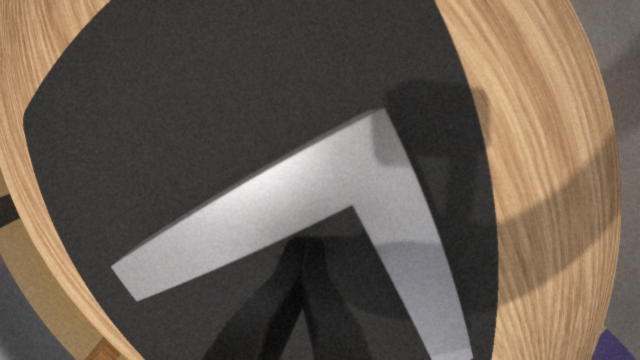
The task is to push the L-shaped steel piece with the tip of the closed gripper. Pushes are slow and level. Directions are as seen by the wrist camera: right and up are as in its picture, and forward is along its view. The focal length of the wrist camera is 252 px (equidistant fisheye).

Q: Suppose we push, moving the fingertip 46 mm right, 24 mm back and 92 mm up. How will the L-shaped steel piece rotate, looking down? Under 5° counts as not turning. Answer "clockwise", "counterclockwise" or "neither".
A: clockwise

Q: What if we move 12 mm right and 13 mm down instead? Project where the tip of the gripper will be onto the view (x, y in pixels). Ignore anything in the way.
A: (328, 280)

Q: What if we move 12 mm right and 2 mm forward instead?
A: (329, 256)

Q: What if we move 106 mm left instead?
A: (139, 244)
